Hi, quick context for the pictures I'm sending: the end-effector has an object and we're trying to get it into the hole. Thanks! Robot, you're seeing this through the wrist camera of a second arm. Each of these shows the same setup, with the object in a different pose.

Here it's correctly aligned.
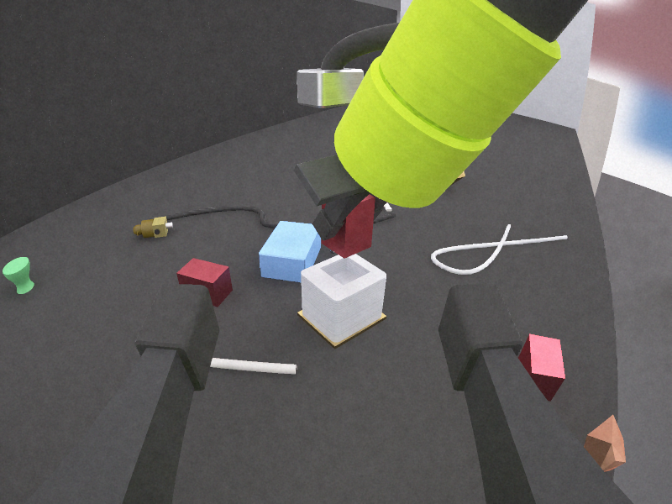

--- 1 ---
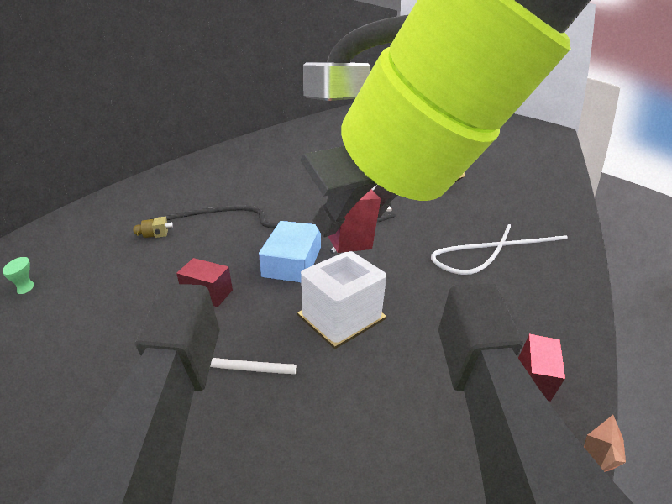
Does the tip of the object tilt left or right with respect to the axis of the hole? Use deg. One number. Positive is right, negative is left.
-4.2
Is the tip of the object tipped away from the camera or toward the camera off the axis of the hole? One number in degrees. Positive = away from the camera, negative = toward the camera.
0.7
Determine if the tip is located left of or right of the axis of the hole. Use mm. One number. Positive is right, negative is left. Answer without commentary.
2
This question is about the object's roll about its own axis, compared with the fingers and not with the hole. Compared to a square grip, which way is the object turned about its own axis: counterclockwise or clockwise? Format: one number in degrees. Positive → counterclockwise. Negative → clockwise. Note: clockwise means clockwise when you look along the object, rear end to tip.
-20.8
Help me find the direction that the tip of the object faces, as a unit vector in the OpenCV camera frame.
[-0.09, 0.84, 0.53]

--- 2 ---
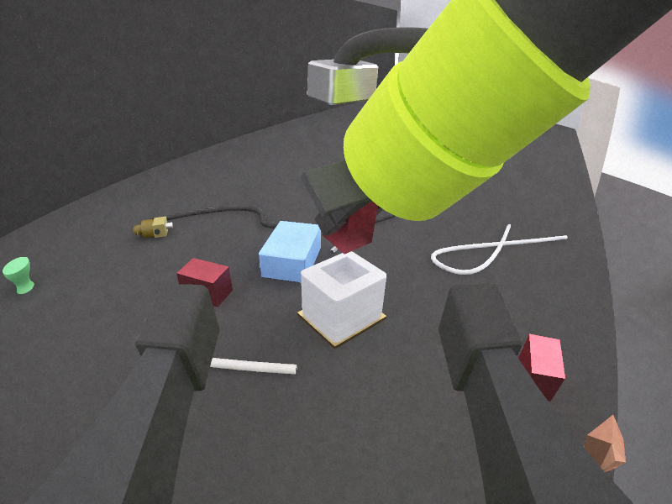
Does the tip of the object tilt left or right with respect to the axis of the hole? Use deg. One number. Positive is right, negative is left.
-3.8
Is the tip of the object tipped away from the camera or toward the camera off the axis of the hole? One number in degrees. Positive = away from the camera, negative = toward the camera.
6.6
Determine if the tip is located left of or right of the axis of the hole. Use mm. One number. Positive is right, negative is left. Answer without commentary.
0
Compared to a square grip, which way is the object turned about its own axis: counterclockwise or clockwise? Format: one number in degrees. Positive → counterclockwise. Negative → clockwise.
0.0
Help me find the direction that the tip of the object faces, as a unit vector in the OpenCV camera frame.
[-0.07, 0.78, 0.62]

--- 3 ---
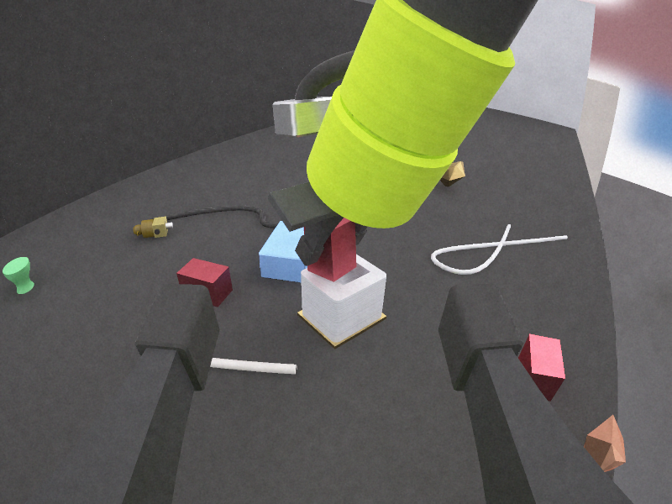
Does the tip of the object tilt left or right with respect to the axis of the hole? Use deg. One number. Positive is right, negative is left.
4.2
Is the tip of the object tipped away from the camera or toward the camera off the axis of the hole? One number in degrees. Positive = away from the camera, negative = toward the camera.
-4.0
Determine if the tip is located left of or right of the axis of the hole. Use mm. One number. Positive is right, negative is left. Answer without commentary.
-10
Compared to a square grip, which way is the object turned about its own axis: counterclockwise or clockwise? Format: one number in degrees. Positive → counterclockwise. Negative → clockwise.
9.6
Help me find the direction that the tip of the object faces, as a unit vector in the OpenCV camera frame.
[0.06, 0.89, 0.45]

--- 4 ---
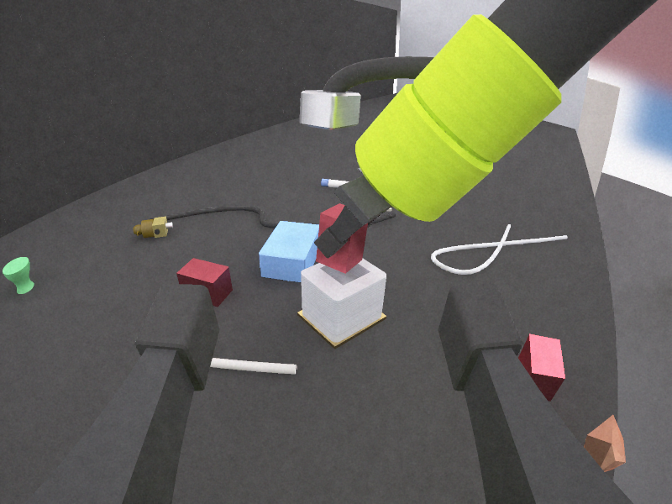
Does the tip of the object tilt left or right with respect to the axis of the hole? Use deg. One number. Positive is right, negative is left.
-4.7
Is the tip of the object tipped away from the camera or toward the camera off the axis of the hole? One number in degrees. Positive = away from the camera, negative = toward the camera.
-3.4
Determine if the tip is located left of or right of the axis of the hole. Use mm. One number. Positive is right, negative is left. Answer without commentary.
-5
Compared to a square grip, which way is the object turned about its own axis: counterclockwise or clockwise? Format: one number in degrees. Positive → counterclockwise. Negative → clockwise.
0.0
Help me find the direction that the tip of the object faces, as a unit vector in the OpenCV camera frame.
[-0.10, 0.88, 0.47]

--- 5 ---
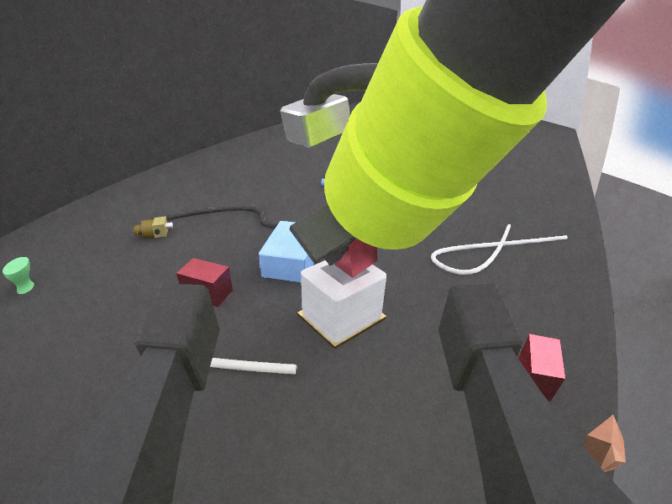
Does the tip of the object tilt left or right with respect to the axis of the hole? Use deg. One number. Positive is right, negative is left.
7.4
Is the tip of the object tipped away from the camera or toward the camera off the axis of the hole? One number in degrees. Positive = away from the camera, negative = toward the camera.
9.3
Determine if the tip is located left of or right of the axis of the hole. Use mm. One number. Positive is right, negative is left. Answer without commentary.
6
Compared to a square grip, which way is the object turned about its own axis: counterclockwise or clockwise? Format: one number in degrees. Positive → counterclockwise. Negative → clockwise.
0.0
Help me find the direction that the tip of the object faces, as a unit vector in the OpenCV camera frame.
[0.13, 0.76, 0.64]

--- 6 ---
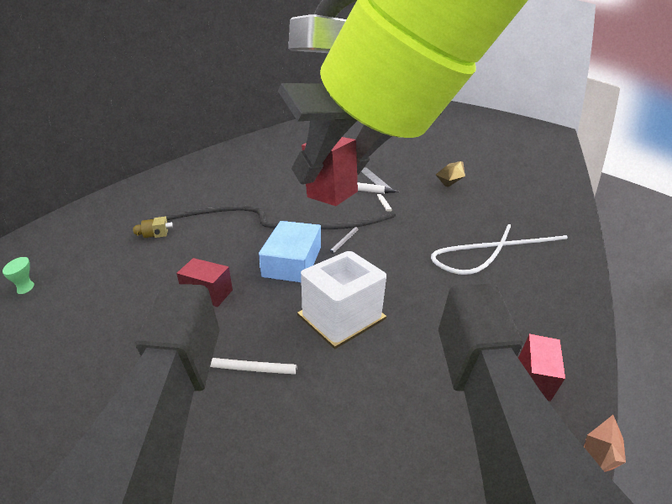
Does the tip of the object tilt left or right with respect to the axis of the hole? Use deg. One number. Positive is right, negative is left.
4.6
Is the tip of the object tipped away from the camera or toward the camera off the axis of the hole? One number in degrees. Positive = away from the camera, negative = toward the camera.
3.3
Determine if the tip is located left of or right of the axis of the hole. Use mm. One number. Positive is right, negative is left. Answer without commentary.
-11
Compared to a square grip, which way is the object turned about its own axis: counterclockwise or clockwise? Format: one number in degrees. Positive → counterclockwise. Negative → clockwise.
12.8
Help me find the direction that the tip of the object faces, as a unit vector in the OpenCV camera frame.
[0.07, 0.82, 0.56]

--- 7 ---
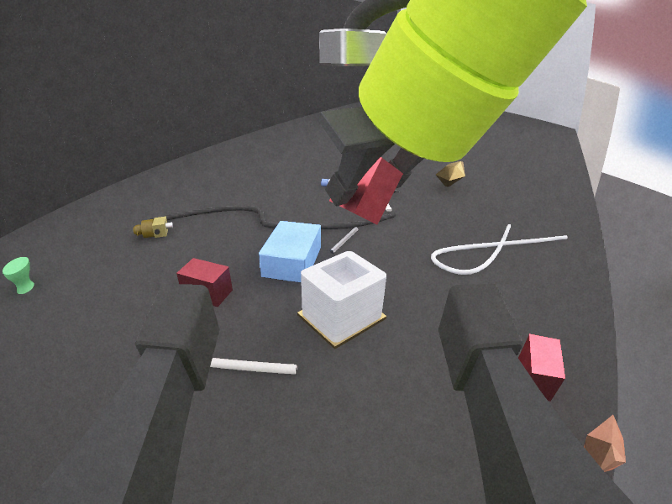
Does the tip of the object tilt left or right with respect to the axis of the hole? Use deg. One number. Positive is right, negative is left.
-24.1
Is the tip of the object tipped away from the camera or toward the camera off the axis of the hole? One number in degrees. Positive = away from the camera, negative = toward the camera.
-25.9
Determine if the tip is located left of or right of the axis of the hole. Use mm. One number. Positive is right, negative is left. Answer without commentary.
4
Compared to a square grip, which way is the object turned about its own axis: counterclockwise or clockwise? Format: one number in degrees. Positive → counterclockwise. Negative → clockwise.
0.8
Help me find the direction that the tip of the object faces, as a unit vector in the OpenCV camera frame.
[-0.45, 0.89, 0.11]
